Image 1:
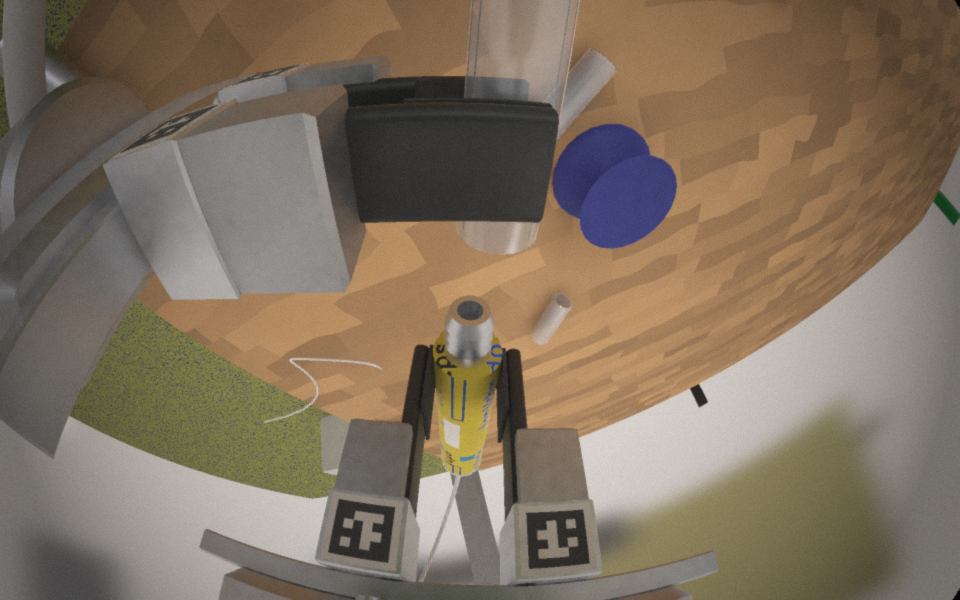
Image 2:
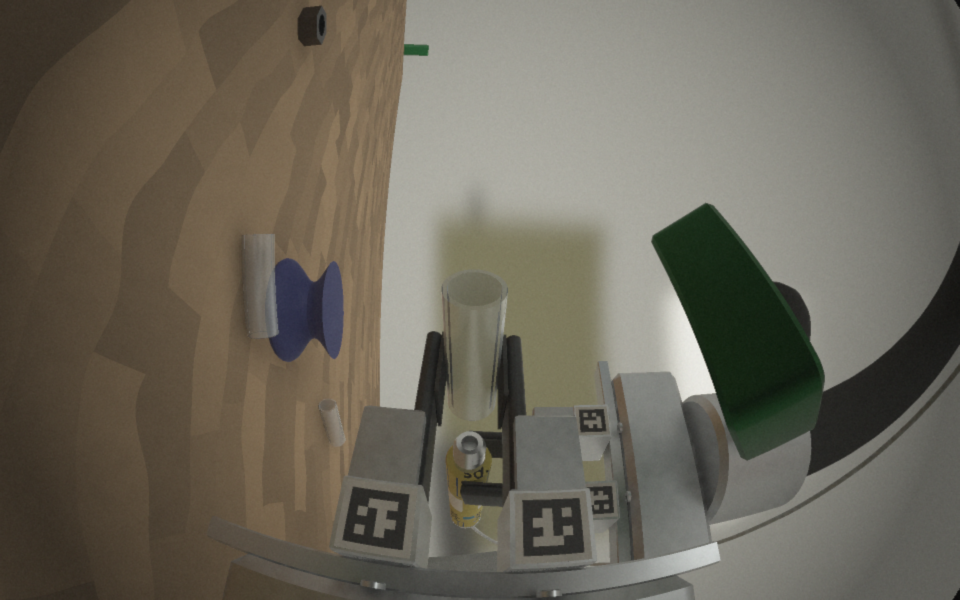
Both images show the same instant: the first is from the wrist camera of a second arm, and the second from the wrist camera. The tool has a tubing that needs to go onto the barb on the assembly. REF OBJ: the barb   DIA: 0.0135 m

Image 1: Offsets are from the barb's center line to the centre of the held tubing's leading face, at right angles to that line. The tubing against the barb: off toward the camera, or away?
away
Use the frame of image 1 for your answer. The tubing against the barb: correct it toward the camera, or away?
toward the camera
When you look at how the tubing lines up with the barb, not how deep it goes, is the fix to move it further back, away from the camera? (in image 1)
No
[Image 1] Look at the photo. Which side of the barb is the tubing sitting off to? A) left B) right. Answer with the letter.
B
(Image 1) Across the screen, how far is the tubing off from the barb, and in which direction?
4.3 mm to the right
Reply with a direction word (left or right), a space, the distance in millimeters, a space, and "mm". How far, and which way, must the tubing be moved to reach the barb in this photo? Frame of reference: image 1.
left 4.3 mm
